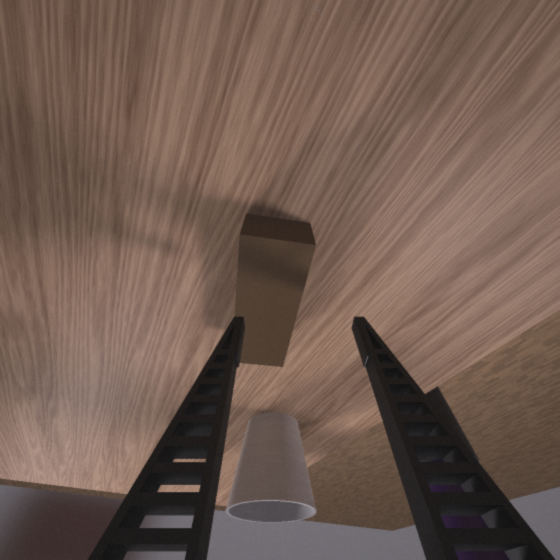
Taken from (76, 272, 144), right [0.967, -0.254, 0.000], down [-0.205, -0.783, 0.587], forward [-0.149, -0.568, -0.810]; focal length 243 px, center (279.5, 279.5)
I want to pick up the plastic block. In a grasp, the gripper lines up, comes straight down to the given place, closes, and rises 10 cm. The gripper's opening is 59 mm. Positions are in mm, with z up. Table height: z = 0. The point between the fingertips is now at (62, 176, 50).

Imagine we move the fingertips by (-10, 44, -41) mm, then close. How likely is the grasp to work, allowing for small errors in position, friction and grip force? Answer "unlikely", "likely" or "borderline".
borderline
